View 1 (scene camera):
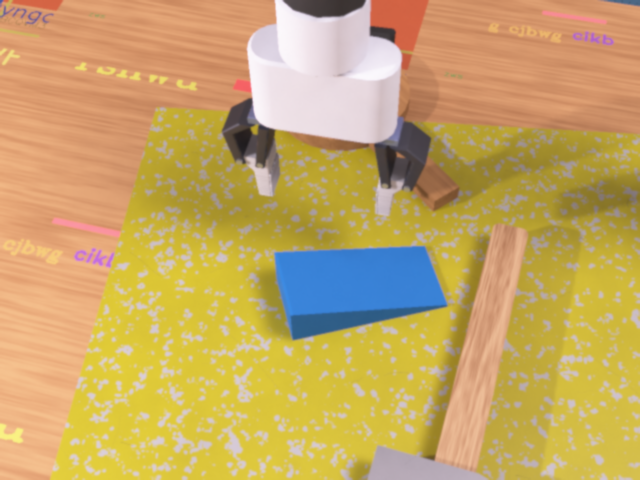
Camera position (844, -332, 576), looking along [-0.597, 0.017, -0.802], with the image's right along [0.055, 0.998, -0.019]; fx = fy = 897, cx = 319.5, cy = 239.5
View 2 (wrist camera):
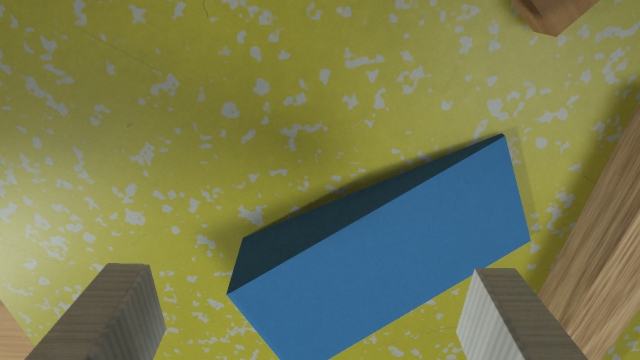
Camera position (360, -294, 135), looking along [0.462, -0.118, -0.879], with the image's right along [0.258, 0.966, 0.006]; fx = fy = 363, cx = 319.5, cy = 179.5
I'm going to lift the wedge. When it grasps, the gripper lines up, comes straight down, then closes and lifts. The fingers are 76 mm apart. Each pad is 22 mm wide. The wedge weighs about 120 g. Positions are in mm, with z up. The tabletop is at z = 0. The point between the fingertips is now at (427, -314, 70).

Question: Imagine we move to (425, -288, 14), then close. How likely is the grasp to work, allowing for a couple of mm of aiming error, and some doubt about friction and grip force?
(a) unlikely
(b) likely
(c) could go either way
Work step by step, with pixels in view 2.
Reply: Open fingertips: (276, 167) and (478, 170)
Their height above the table: 14 mm
Way in: clear.
The fingers overlap it by 2 mm from their tips.
They meet a corner or a slope.
That's too steep for friction to hold.
Answer: a
